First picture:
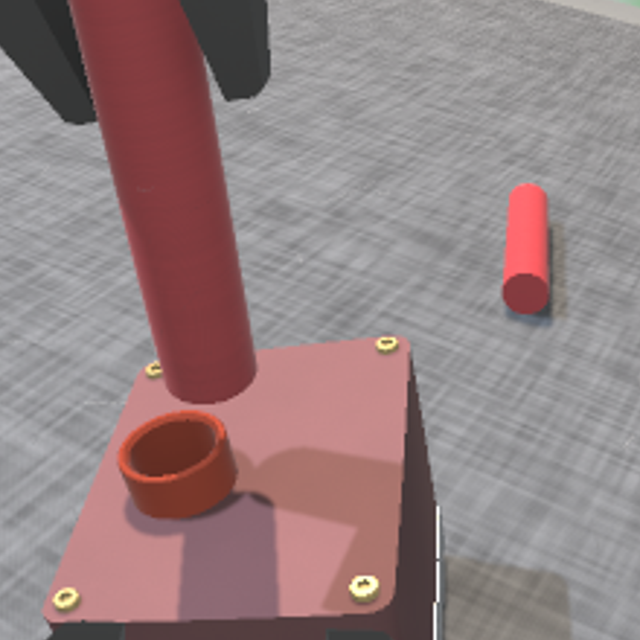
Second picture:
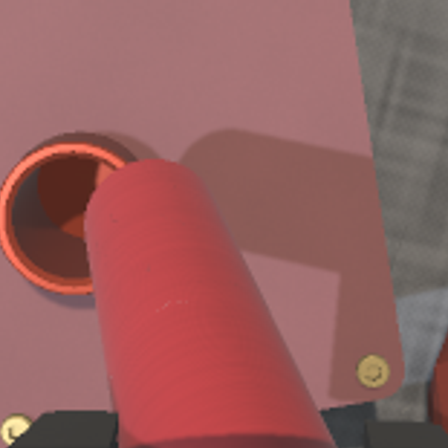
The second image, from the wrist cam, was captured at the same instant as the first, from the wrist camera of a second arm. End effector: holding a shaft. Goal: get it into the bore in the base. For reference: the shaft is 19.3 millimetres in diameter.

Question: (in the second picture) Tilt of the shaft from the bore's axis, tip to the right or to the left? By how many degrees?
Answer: 9° left
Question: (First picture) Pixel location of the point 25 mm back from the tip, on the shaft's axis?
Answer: [189, 274]
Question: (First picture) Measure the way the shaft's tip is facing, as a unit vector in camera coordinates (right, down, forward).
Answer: [0.14, 0.70, 0.70]
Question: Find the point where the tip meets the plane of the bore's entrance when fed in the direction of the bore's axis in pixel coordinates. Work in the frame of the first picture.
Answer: [230, 436]
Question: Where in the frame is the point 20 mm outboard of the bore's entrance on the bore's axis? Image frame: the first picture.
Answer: [144, 368]
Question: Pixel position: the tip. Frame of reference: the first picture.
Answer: [210, 371]
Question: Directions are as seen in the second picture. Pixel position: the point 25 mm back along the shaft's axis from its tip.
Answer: [173, 289]
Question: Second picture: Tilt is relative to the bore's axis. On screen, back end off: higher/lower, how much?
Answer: Lower, 7°
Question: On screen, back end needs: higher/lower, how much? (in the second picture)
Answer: Higher, 7°
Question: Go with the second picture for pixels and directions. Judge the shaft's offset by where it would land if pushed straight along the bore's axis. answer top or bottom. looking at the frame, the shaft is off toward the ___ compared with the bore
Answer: top
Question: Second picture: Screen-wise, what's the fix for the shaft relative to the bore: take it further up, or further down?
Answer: Take it further down on the screen.
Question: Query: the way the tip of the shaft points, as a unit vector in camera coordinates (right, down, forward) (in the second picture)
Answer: [-0.18, -0.27, 0.95]
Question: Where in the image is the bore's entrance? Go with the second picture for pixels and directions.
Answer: [73, 219]
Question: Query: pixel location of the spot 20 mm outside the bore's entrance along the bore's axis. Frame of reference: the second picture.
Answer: [57, 248]
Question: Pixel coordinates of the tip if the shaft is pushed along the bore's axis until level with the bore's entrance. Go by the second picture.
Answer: [157, 201]
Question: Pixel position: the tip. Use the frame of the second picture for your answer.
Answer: [152, 223]
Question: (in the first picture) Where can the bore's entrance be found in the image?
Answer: [170, 444]
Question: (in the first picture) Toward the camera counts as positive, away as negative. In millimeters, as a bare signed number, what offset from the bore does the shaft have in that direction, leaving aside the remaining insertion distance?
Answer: 4.5
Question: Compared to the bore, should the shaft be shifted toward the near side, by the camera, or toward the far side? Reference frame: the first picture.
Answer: Toward the far side, 4.5 mm.
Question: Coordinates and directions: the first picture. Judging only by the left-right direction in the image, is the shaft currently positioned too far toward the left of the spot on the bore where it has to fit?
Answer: No
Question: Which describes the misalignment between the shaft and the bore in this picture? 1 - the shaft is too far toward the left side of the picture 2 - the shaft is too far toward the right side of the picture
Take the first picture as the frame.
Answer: 2
